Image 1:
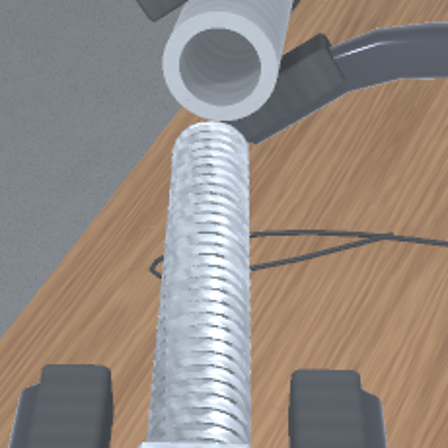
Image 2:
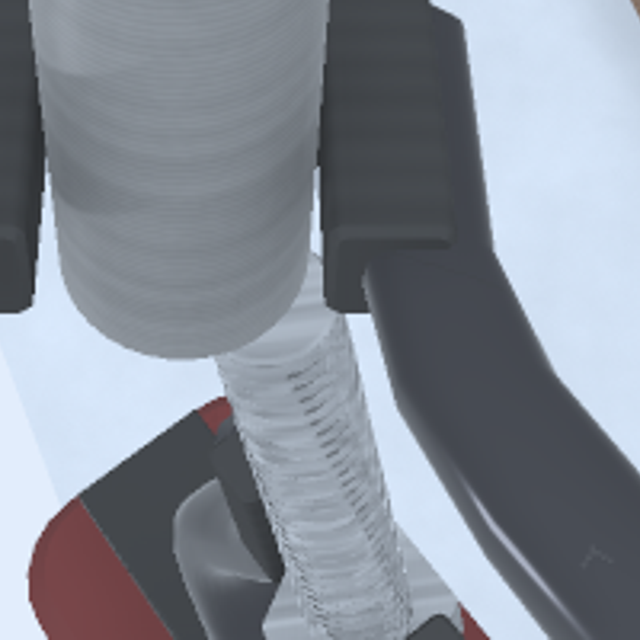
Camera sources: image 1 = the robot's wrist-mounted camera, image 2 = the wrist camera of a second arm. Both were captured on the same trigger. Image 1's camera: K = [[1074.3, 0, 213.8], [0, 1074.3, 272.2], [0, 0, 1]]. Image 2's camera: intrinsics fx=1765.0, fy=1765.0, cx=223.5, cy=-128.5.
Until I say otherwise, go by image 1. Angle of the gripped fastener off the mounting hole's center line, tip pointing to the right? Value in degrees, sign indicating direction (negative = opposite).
-8
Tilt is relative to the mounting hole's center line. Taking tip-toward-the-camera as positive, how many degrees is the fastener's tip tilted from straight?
6 degrees
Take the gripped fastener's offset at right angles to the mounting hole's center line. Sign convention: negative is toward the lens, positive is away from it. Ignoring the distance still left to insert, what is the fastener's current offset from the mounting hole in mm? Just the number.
6.1
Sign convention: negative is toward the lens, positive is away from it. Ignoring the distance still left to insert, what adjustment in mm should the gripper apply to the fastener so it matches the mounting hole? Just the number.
-6.1
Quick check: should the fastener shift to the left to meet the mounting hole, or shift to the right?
It should shift to the left.
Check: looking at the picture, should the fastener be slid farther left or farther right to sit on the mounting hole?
Farther left
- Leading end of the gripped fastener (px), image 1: [211, 151]
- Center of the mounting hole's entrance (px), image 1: [219, 67]
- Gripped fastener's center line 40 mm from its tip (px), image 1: [201, 378]
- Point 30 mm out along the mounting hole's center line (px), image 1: [186, 169]
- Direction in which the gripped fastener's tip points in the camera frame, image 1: [0.02, -0.65, 0.76]
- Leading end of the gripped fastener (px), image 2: [269, 299]
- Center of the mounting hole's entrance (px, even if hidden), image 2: [184, 245]
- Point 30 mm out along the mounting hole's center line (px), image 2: [188, 460]
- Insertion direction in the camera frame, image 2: [0.01, -0.69, -0.73]
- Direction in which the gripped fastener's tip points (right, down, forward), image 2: [-0.17, -0.69, -0.71]
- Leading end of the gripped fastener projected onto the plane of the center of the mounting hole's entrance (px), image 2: [273, 201]
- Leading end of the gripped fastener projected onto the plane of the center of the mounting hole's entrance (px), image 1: [222, 112]
